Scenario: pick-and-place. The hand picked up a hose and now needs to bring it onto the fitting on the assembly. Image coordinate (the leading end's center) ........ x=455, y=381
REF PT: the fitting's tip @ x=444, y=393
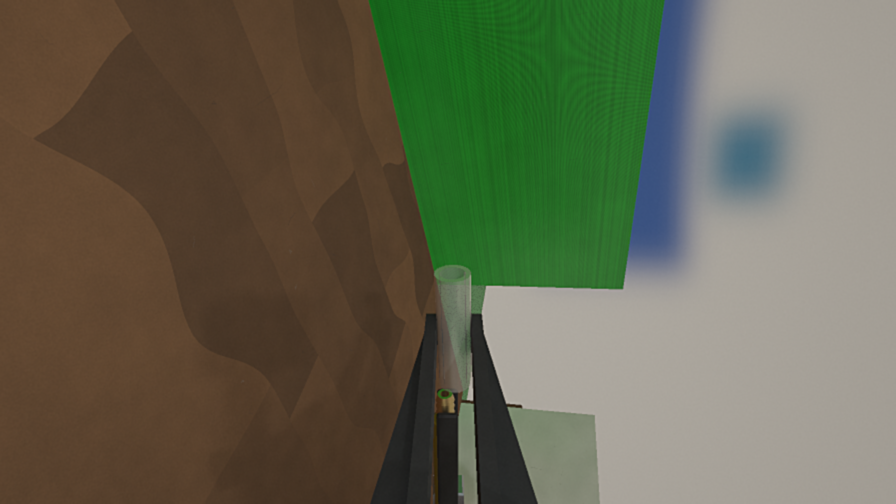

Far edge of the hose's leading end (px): x=455, y=370
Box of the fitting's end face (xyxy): [437, 388, 452, 398]
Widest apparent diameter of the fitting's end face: 15 px
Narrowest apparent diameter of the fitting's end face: 10 px
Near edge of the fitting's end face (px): x=444, y=399
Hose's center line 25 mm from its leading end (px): x=454, y=330
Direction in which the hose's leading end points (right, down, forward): [0.02, 0.91, 0.41]
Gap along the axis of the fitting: 27.1 mm
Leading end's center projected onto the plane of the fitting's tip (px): x=455, y=431
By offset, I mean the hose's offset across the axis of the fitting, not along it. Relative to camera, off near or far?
Near
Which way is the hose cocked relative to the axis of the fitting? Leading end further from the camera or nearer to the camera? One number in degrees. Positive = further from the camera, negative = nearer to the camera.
1
